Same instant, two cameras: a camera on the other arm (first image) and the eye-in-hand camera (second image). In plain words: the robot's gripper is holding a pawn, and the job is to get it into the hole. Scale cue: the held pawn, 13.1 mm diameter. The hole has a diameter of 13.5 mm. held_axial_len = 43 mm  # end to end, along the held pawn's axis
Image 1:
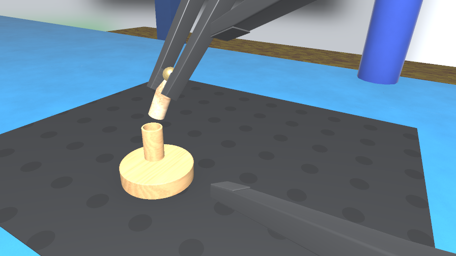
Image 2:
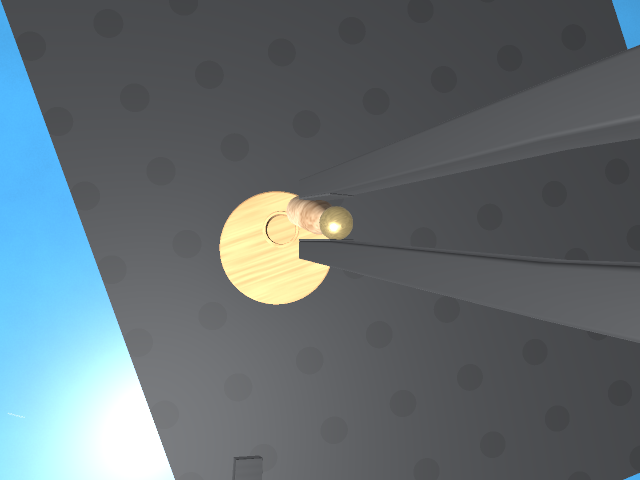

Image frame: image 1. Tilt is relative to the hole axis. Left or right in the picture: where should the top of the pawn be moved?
Left
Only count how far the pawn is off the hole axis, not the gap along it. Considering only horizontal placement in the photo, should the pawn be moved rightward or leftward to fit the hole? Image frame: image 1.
It should be moved leftward.
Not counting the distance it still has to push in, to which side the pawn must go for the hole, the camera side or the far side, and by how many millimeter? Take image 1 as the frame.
To the camera side, 10.9 mm.
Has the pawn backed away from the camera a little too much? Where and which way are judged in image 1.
Yes
